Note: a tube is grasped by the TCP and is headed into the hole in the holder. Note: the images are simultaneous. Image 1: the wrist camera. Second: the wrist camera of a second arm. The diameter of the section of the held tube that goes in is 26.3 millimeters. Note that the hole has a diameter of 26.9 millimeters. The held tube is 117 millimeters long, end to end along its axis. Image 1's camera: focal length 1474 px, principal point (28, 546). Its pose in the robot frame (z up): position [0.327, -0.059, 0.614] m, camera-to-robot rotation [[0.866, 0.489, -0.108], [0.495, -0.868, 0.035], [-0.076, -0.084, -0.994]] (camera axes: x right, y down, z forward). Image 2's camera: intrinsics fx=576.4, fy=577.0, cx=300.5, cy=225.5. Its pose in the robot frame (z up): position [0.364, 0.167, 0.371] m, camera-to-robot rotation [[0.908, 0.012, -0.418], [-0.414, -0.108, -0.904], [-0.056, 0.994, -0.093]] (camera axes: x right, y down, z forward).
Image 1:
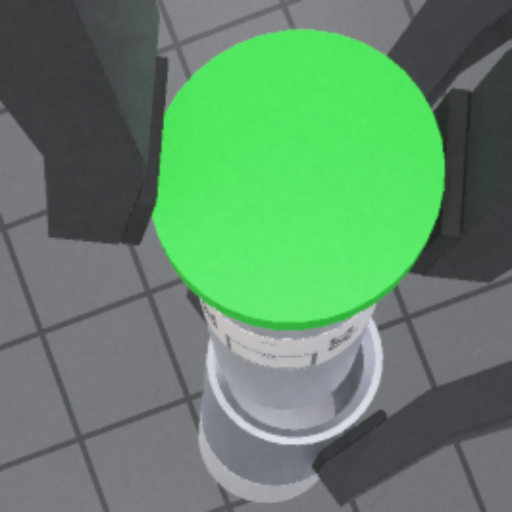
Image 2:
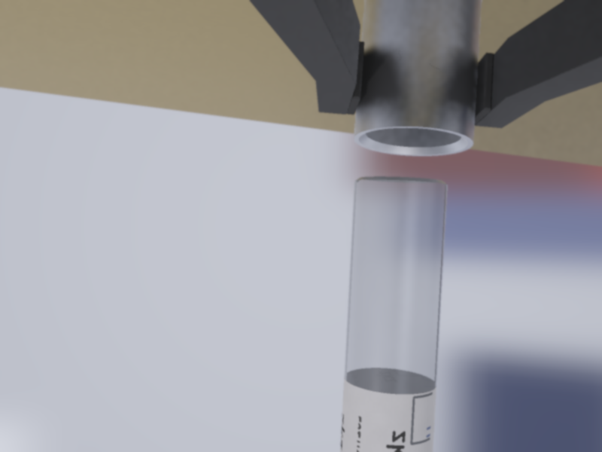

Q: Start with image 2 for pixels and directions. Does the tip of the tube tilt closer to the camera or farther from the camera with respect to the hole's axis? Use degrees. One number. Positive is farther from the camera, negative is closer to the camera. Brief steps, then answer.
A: If it were straight, the tube would be seen about 79° from end-on
It's seen about 86° from end-on
Its back end leans 86 - 79 = 7° farther from the camera, so its tip points closer to the camera
Answer: -7
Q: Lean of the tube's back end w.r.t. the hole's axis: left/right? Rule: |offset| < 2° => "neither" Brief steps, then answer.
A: Tip at (400, 179)
50 mm back along its center line: (391, 353)
If it were straight, that would be at (388, 356)
The difference has a component of 2.8 px right
At about 3.57 px/mm, that's 2.8 / 3.57 = 0.8 mm
Its back end leans asin(0.8 / 50) = 1° that way, so its tip points left
Answer: neither
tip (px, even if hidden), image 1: (285, 339)
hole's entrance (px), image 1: (294, 358)
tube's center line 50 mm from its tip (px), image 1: (288, 289)
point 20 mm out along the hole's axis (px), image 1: (303, 332)
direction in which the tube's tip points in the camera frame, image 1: [0.16, 0.01, 0.99]
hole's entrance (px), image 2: (412, 142)
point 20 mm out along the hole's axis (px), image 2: (407, 211)
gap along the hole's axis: 10.8 mm
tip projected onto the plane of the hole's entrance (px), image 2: (403, 142)
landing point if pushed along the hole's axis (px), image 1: (281, 353)
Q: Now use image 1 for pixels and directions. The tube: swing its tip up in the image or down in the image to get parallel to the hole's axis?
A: down
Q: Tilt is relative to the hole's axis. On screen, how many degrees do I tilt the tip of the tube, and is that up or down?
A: 5°, down
